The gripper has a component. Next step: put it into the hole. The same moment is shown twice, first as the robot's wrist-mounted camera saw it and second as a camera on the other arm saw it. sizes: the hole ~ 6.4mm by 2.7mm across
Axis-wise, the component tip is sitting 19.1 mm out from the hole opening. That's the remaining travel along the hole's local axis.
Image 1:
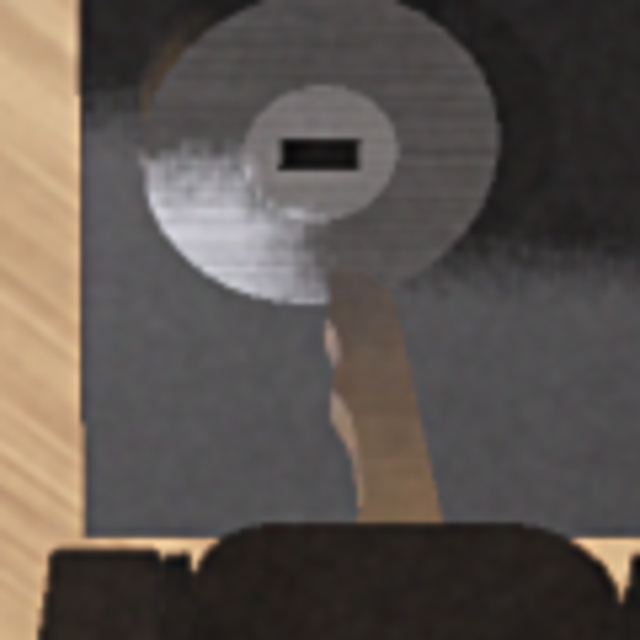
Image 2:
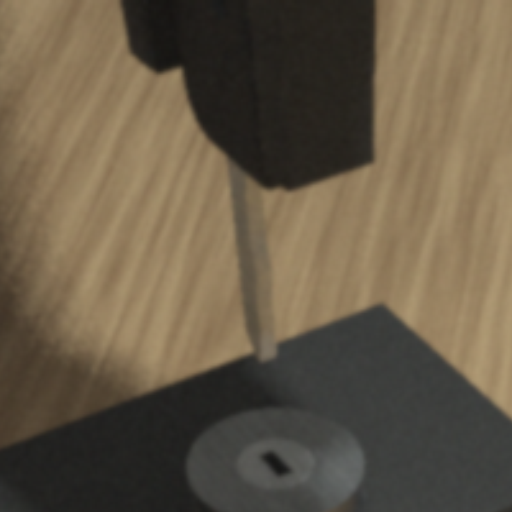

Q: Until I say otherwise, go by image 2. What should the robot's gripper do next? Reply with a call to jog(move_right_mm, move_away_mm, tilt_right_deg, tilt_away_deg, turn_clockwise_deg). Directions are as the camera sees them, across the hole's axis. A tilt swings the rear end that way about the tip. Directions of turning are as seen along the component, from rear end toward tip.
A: jog(-0.1, -0.1, 0, 0, 0)
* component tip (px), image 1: (343, 285)
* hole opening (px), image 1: (319, 154)
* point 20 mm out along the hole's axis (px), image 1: (344, 291)
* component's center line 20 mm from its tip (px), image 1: (374, 457)
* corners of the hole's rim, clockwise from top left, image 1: (279, 139), (361, 139), (359, 169), (278, 169)
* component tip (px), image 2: (265, 355)
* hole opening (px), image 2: (275, 463)
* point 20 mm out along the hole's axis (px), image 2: (264, 350)
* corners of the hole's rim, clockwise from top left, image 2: (257, 456), (272, 450), (293, 471), (279, 478)
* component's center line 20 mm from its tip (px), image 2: (252, 223)
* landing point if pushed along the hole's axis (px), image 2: (276, 463)
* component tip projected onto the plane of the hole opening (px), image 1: (319, 155)
